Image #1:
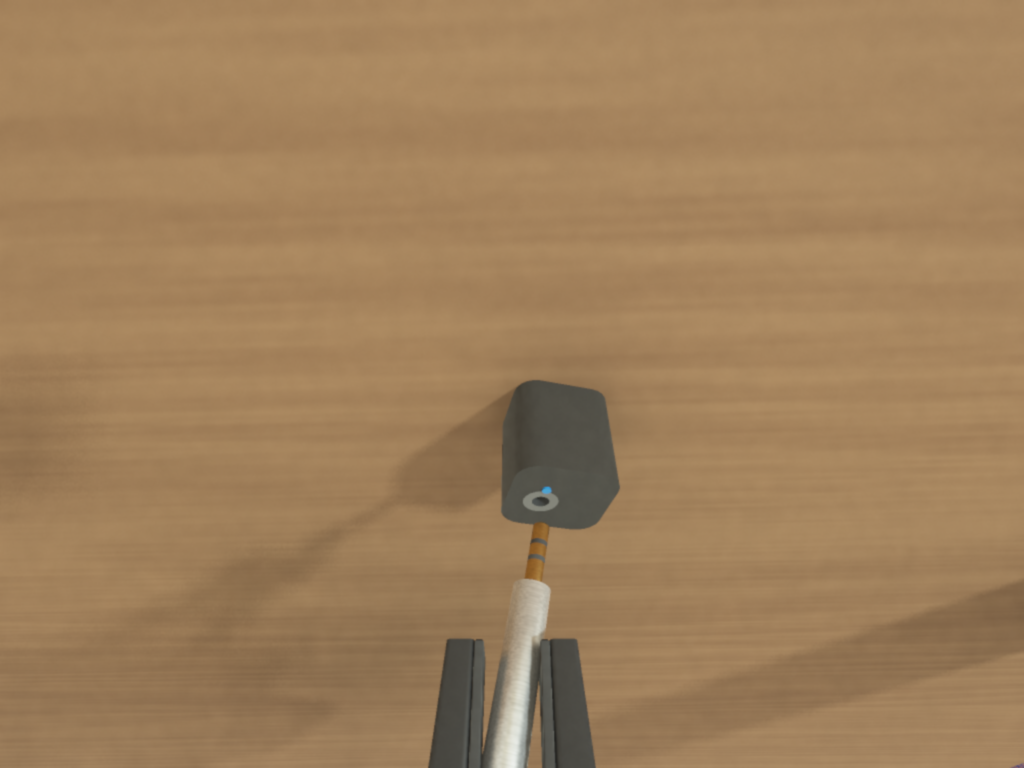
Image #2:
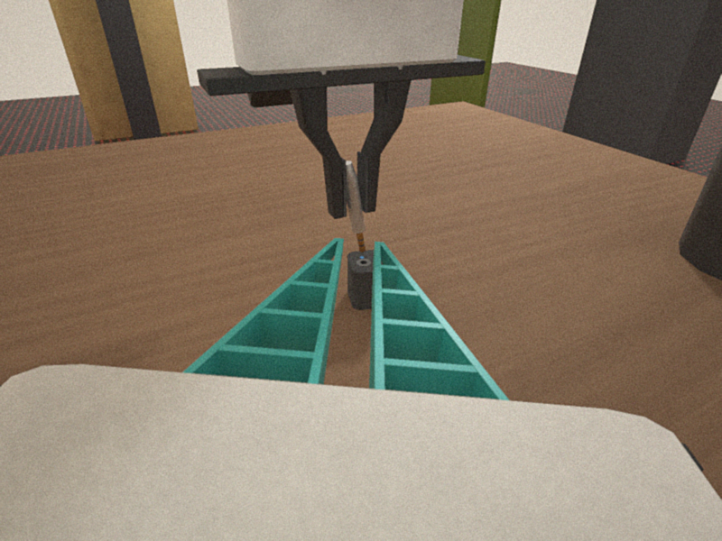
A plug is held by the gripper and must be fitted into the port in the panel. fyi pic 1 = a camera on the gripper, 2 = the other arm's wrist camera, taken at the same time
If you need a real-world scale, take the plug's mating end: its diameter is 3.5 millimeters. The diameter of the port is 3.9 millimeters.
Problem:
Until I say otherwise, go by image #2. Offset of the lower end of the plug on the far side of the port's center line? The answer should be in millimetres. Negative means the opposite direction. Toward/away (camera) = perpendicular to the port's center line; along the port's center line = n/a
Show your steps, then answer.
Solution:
Image #2: leading end at (362, 251), port at (363, 262)
Image #1: leading end at (541, 524), port at (540, 501)
Let g be the gap along the axis, d the offset away from image #2's camera, and s the offset to the right in image #2
s ≈ -0.6 mm
In image #2 it looks 6.1 mm out along the axis: 0.85 g + 0.53 d = 6.1
In image #1 it looks 4.8 mm out along the axis: 0.84 g - 0.47 d + 0.26 s = 4.8
Solving: g = 6.5 mm, d = 1.1 mm
So: 1.1
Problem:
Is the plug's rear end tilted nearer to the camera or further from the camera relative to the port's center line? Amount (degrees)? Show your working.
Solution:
Leading end at (362, 251)
50 mm back along its center line: (347, 165)
If it were straight, that would be at (363, 161)
The difference has a component of 2.8 px nearer to the camera
At about 0.71 px/mm, that's 2.8 / 0.71 = 3.9 mm
Its rear end leans asin(3.9 / 50) = 4° that way, so its leading end points further from the camera
So: Nearer, 4 degrees
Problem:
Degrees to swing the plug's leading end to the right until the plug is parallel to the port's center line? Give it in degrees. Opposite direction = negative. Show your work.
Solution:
Leading end at (362, 251)
50 mm back along its center line: (347, 165)
If it were straight, that would be at (363, 161)
The difference has a component of 16.4 px to the left
At about 2.09 px/mm, that's 16.4 / 2.09 = 7.8 mm
Its rear end leans asin(7.8 / 50) = 9° that way, so its leading end points to the right
So: -9
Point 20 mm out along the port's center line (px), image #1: (544, 589)
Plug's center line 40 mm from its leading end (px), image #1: (507, 743)
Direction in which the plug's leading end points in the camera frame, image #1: [0.18, -0.70, 0.69]
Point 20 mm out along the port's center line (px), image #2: (364, 230)
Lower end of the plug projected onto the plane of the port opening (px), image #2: (362, 261)
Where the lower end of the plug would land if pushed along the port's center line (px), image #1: (540, 498)
